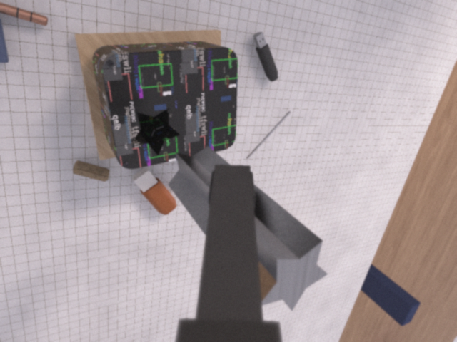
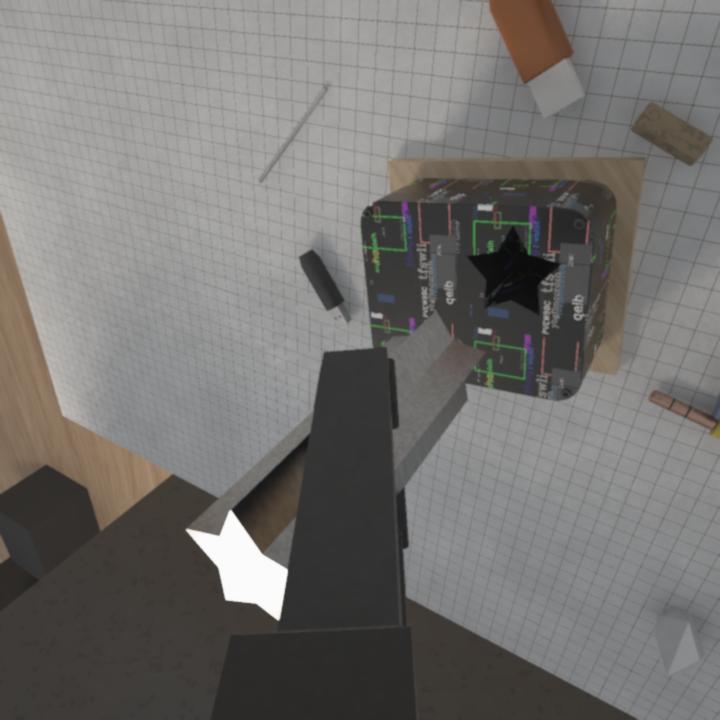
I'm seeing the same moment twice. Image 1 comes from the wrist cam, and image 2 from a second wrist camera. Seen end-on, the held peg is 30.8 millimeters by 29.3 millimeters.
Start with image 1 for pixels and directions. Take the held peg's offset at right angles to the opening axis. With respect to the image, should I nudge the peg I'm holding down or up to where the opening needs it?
down
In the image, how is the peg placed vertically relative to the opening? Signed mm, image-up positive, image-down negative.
+1 mm
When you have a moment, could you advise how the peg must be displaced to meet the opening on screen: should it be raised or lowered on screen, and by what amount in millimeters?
Lowered, 1 mm
